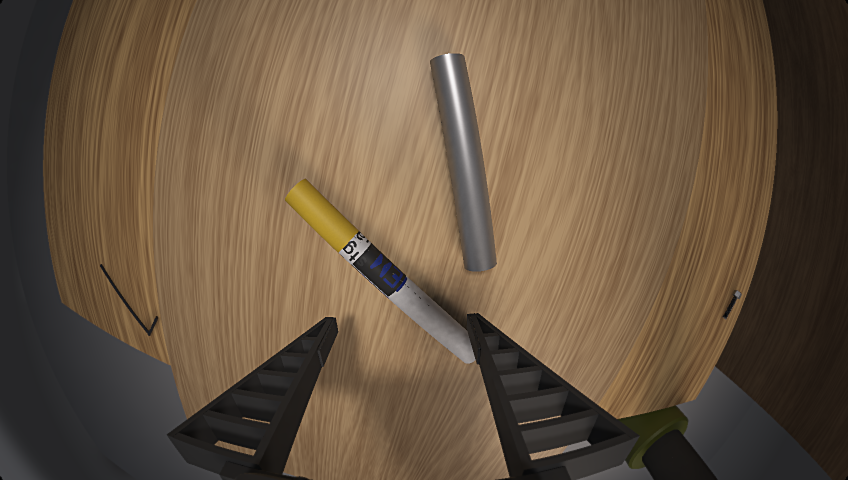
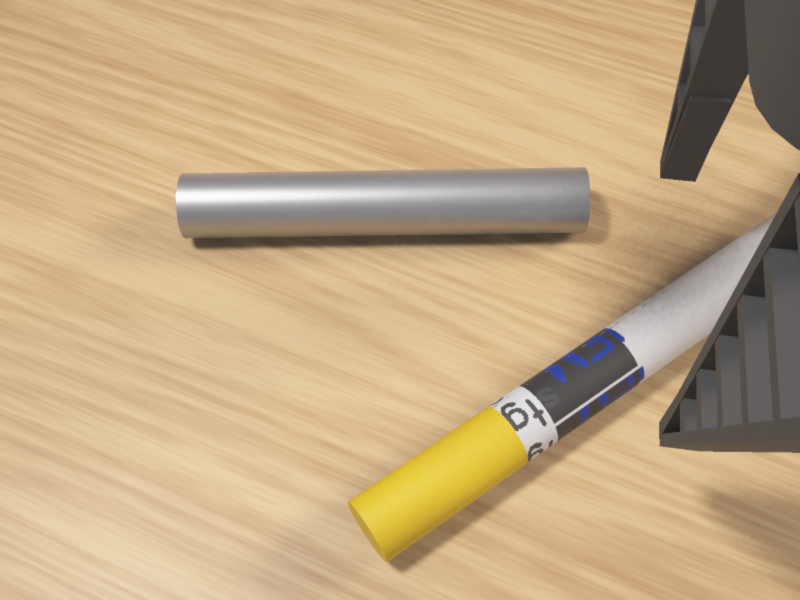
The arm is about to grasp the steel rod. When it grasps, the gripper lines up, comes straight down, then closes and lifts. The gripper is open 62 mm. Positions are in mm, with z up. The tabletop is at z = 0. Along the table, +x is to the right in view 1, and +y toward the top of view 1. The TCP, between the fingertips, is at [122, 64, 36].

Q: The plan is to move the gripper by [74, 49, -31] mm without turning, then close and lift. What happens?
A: A finger hits the steel rod on the way in.

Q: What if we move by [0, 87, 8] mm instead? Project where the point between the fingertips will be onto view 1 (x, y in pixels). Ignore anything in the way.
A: [396, 127]

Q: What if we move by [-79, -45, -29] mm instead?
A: [287, 355]

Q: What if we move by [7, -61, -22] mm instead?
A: [417, 387]

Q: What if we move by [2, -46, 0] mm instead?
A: [408, 394]
